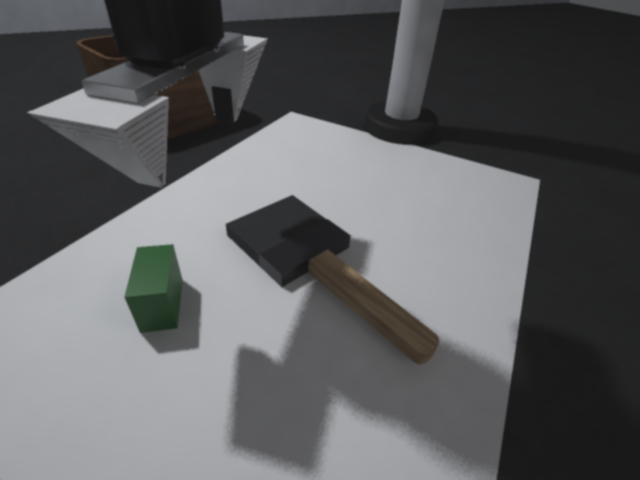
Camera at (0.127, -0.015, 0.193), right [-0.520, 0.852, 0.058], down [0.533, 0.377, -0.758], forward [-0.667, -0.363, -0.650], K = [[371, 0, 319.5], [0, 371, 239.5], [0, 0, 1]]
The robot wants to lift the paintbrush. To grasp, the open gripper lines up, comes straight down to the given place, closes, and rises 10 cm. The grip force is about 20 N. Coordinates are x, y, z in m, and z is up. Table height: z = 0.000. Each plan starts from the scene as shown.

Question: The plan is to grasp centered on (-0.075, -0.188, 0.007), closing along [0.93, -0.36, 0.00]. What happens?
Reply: The fingers miss it, and close on air.

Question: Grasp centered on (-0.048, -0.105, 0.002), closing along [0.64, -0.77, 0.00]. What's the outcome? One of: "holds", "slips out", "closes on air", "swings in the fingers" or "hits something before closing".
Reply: hits something before closing

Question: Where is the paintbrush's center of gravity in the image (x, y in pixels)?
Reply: (311, 254)

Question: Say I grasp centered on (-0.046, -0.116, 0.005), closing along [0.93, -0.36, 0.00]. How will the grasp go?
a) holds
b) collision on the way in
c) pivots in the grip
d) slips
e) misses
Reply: a

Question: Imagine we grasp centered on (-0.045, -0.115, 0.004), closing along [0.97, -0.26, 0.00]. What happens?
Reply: It's held firmly, and lifts cleanly.

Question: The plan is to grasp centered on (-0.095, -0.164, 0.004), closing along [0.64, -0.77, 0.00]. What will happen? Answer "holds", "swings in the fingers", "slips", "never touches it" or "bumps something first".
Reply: slips

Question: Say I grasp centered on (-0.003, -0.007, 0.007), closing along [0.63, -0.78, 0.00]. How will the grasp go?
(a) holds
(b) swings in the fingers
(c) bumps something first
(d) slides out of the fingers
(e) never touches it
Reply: e

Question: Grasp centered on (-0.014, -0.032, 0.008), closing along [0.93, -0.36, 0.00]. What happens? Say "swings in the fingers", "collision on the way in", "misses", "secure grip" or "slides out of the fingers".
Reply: secure grip

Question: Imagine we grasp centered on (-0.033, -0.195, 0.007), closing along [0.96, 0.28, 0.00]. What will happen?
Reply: A finger hits the block on the way in.

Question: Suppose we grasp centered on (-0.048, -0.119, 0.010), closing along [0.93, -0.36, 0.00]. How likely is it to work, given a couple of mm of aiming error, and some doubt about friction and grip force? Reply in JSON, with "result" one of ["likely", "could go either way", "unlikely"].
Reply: {"result": "likely"}

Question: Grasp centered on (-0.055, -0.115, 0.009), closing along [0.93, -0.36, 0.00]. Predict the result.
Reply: A finger hits the paintbrush on the way in.
